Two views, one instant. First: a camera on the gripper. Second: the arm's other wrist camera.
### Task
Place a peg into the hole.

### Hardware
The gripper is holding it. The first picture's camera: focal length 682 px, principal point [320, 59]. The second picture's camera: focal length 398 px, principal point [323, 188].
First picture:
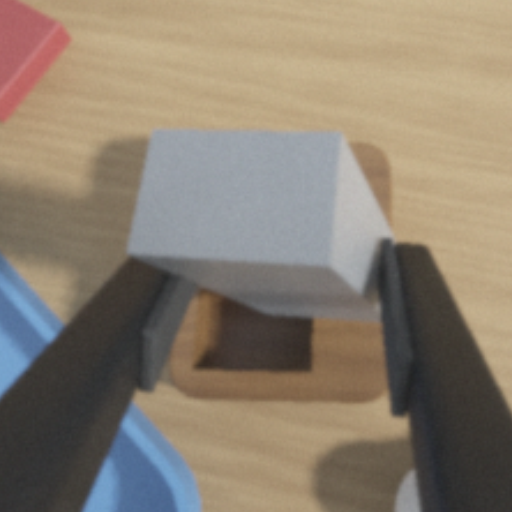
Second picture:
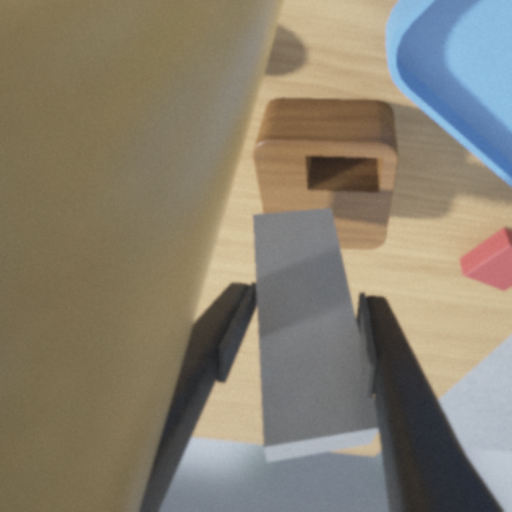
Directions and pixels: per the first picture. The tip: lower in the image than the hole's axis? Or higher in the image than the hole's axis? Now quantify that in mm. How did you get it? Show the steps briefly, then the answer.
Tip at [332, 276], hole at [254, 329]
Gap along the axis ≈ 17.7 mm
Pushed straight in, it lands at [330, 286]
Its miss has a component of 43.4 px up in the image
Scale that way ≈ 4.32 px/mm
Offset = 43.4 / 4.32 = 10.0 mm
Answer: Higher, 10.0 mm
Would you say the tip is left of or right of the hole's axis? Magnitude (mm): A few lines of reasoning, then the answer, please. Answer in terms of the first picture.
Tip at [332, 276], hole at [254, 329]
Gap along the axis ≈ 17.7 mm
Pushed straight in, it lands at [330, 286]
Its miss has a component of 75.1 px right
Scale that way ≈ 4.08 px/mm
Offset = 75.1 / 4.08 = 18.4 mm
Answer: Right, 18.4 mm
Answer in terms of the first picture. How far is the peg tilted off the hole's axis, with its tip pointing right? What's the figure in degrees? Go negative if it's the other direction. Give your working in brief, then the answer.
Tip at [332, 276]
50 mm back along its center line: [273, 226]
If it were straight, that would be at [341, 233]
The difference has a component of 67.2 px left
At about 6.26 px/mm, that's 67.2 / 6.26 = 10.7 mm
Its rear end leans asin(10.7 / 50) = 12° that way, so its tip points right
Answer: 12
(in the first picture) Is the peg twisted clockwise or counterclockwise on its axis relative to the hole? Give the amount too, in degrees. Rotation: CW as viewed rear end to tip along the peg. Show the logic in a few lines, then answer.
Across its tip, its midline runs from [328, 318] to [335, 236]
Matched to the hole, that would run from [331, 318] to [332, 236]
So it's rolled about 4° clockwise
Answer: Clockwise, 4°
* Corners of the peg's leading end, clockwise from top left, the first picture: [277, 234], [395, 240], [392, 323], [267, 313]
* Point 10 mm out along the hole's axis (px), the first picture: [251, 326]
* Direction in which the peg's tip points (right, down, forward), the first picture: [0.20, 0.44, 0.87]
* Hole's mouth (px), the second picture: [343, 174]
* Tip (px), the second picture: [292, 226]
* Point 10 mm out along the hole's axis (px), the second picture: [342, 193]
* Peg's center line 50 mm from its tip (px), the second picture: [310, 364]
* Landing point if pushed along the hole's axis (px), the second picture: [297, 192]
